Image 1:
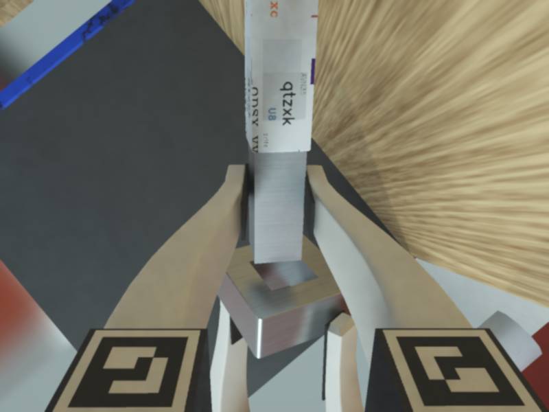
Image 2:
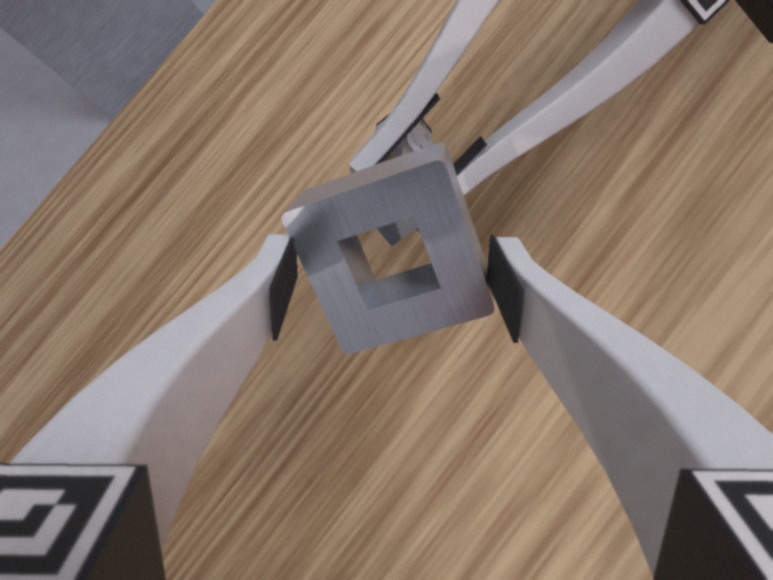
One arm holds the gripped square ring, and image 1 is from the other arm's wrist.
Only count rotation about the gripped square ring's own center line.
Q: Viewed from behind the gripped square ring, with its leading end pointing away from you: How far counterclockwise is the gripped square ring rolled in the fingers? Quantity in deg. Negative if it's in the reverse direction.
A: 22

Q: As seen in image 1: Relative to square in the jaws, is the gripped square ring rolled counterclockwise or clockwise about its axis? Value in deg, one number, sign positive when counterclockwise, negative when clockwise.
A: -22

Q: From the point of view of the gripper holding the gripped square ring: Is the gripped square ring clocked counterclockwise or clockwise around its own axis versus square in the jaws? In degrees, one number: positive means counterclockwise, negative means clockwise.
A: 22

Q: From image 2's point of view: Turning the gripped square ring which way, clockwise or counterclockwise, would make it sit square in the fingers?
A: Clockwise
